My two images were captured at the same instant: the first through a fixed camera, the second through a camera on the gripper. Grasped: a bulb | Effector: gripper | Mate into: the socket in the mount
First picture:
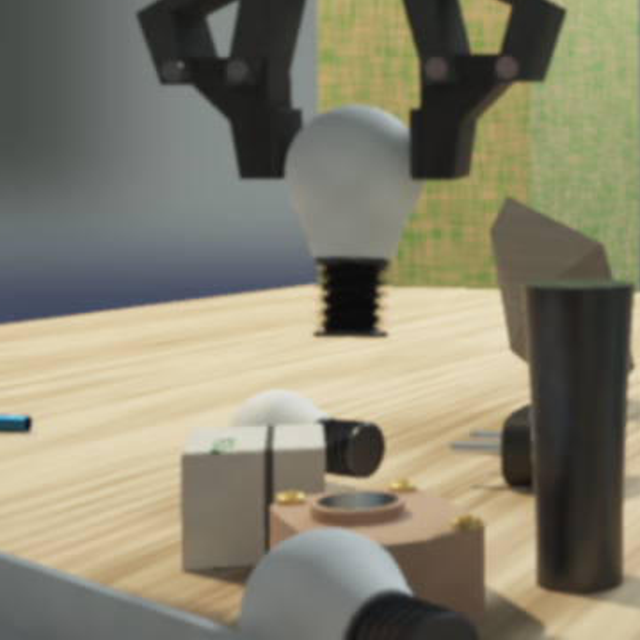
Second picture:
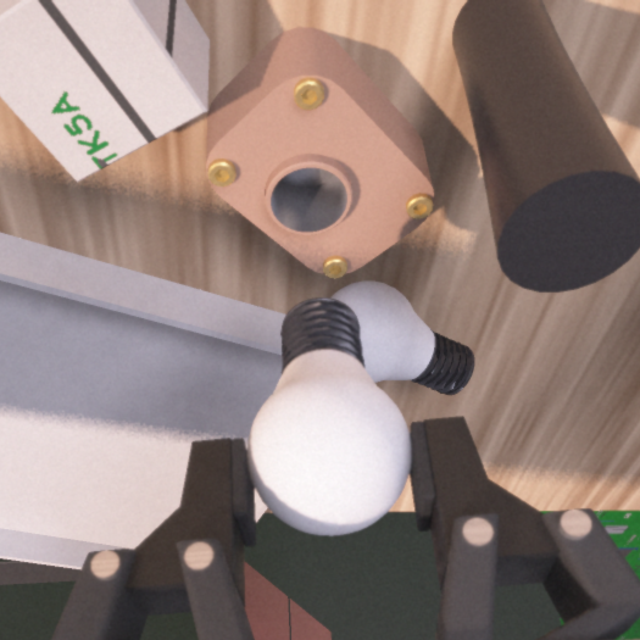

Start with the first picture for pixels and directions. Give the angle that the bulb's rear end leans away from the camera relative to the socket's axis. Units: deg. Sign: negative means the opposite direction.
7
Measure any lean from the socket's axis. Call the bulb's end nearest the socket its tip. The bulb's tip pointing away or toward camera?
toward
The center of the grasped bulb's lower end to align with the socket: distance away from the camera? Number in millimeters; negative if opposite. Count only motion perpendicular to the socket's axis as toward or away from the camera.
4
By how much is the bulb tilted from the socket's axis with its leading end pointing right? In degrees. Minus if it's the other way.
-2
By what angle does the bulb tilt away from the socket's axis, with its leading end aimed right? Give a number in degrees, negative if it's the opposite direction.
-2
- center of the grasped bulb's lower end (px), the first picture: (350, 337)
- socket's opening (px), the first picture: (358, 500)
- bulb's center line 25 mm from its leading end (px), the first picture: (353, 222)
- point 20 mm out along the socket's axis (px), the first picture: (357, 409)
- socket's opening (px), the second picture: (309, 201)
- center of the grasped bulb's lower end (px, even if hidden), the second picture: (320, 327)
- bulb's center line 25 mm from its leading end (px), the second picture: (326, 411)
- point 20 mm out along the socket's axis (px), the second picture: (314, 260)
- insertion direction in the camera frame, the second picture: [-0.04, -0.83, 0.55]
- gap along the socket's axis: 36 mm
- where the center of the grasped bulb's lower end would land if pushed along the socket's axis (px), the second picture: (310, 216)
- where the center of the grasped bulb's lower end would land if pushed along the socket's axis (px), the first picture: (351, 504)
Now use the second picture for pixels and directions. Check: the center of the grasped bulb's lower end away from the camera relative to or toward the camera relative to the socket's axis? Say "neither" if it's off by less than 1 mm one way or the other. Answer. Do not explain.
away
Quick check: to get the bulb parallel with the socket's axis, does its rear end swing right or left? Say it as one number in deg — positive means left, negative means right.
-1
